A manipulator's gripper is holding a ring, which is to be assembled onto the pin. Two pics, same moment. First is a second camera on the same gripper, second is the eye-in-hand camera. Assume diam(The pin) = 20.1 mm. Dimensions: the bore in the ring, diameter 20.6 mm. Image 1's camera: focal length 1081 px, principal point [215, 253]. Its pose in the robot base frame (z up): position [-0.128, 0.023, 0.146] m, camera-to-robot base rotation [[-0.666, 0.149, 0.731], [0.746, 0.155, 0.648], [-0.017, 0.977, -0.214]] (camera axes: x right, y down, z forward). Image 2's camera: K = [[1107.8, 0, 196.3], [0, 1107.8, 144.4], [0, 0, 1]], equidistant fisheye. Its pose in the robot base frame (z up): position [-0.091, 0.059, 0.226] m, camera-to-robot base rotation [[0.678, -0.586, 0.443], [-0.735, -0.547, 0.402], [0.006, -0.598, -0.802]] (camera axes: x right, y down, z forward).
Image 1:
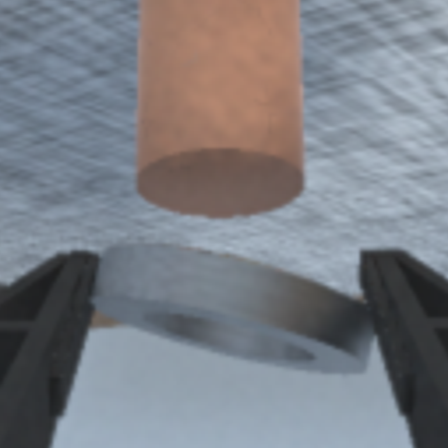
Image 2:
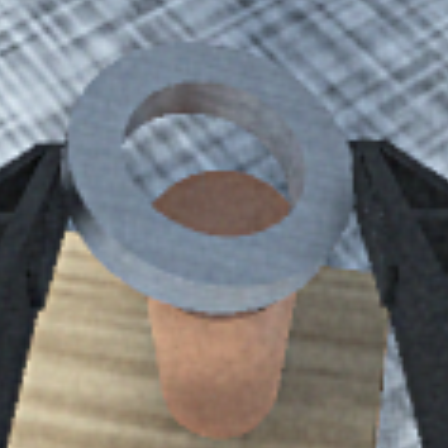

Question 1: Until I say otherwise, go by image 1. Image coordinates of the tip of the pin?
[220, 185]
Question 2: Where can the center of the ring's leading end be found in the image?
[239, 287]
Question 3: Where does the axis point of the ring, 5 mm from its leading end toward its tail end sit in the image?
[229, 328]
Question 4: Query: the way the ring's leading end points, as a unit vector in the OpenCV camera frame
[0.24, -0.95, 0.21]
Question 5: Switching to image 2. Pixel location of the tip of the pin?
[221, 243]
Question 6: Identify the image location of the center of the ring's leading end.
[202, 186]
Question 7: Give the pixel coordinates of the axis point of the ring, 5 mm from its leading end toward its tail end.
[213, 160]
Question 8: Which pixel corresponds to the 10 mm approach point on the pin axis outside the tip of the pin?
[221, 208]
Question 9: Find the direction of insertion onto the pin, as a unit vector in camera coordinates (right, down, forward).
[0.02, 0.48, 0.88]
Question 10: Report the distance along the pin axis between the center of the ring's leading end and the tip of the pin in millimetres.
12.0 mm
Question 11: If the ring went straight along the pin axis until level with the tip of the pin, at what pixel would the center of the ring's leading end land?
[203, 229]
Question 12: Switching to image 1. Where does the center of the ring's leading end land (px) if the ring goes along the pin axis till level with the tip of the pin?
[238, 191]
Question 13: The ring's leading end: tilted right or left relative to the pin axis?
Right
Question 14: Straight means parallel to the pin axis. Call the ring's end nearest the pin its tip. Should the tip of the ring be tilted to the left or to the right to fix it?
The tip should be tilted to the left.
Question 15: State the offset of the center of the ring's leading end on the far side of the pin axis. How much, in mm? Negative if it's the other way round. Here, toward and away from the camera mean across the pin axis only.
1.8
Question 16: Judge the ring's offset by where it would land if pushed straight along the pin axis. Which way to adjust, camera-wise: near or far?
Near.
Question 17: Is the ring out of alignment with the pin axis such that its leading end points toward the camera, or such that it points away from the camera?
Toward
